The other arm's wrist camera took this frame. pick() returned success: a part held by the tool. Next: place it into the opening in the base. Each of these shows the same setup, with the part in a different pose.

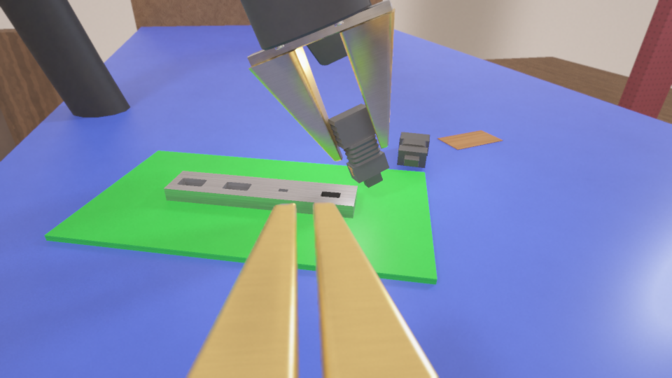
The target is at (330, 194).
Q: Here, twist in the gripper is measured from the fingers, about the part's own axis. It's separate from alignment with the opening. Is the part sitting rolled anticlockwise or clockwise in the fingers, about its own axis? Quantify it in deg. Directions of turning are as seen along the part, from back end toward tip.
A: anticlockwise, 28.8°

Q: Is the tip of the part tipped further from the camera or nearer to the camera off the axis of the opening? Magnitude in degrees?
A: nearer, 1.8°

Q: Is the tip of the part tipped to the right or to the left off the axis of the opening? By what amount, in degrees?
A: right, 21.9°

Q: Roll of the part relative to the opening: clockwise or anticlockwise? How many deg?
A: anticlockwise, 28.8°

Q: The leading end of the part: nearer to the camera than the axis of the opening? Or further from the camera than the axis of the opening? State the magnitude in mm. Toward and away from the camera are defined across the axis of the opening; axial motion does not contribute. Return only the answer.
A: further, 10.9 mm
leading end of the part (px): (374, 183)

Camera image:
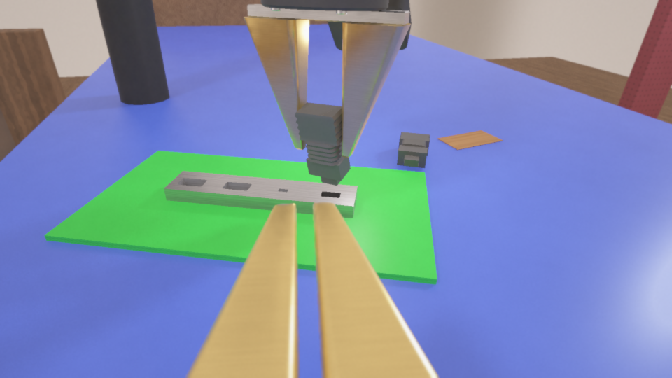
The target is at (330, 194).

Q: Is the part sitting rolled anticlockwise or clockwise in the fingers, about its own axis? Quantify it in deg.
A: clockwise, 6.4°

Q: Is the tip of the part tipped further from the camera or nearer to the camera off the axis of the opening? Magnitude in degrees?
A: further, 8.8°

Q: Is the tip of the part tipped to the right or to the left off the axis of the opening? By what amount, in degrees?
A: right, 8.4°

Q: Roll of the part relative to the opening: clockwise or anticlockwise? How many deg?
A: clockwise, 19.4°

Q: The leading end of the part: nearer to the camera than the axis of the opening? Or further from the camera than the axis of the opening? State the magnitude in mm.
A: further, 0.3 mm
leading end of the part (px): (331, 181)

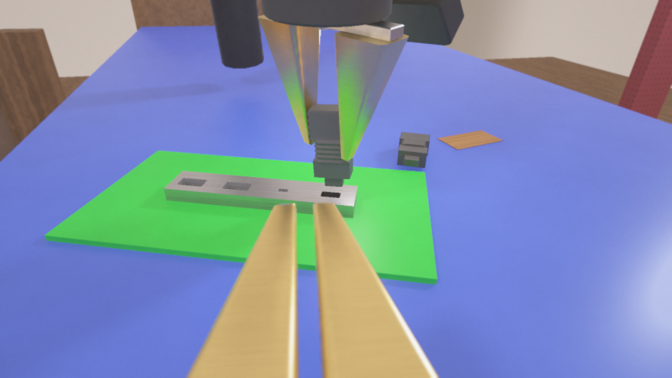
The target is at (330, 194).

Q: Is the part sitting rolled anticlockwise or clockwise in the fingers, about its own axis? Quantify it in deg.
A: anticlockwise, 29.7°

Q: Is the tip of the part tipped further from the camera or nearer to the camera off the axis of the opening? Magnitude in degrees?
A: nearer, 0.5°

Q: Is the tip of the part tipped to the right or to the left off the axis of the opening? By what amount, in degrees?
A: right, 3.6°

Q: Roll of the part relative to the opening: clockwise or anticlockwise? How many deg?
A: clockwise, 3.4°

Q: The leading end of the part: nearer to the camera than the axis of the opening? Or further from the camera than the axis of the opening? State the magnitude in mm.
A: further, 1.5 mm
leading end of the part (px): (334, 184)
